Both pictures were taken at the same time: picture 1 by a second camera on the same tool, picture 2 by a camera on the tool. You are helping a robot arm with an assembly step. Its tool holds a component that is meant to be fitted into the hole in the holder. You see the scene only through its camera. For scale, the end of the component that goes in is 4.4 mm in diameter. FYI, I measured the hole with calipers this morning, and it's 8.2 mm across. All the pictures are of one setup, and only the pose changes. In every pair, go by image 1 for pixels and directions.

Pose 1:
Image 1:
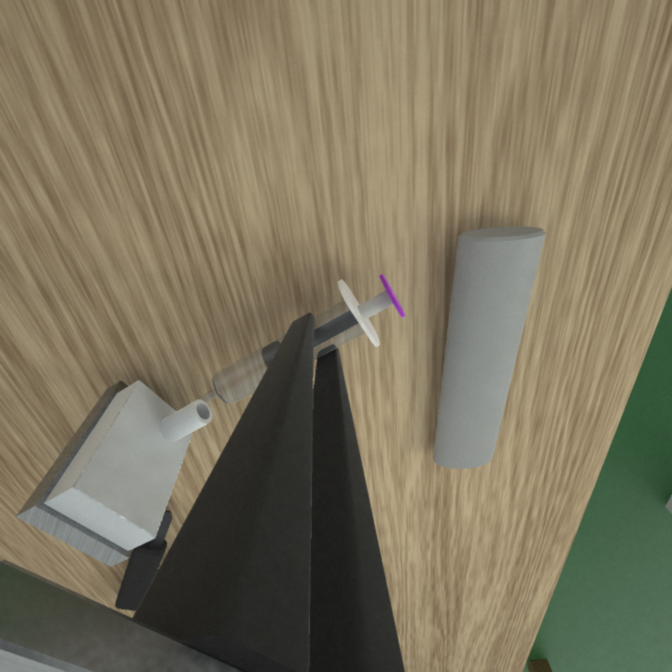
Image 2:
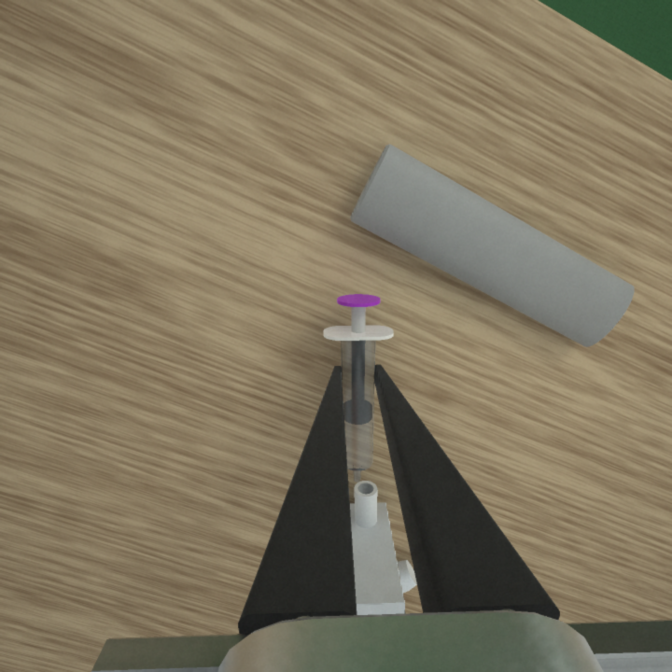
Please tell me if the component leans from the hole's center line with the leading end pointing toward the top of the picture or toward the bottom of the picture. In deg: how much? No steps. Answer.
0.7° up
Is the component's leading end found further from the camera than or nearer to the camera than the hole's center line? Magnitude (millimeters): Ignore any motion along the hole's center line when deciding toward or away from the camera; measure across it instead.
0.8 mm nearer
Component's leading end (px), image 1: [204, 398]
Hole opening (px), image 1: [203, 411]
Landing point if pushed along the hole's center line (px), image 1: [197, 403]

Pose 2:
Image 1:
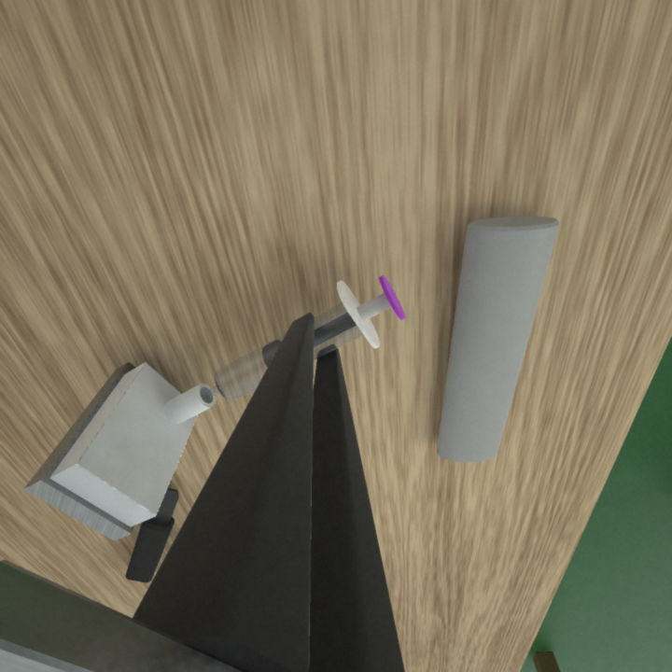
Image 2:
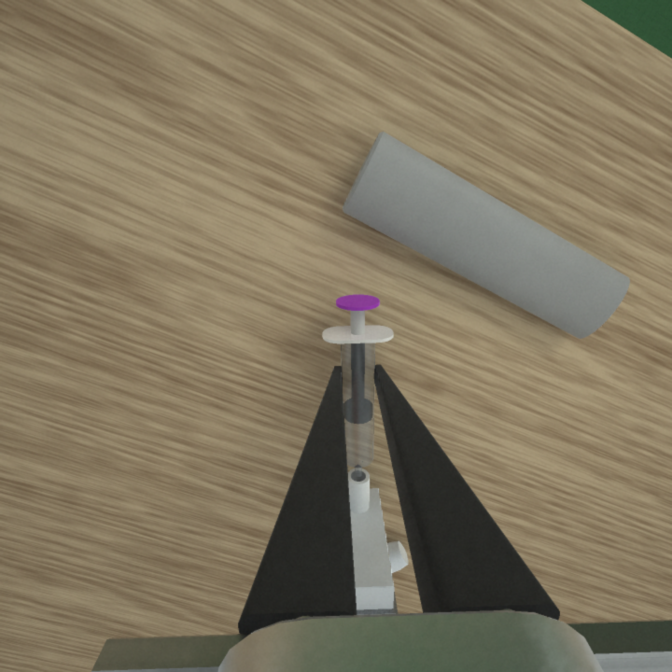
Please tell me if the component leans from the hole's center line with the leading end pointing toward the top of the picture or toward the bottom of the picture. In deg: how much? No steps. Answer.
0.0°
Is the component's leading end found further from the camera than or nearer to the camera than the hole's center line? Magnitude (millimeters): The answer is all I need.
0.0 mm
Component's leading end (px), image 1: [207, 394]
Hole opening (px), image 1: [206, 395]
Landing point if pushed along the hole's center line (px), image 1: [206, 395]
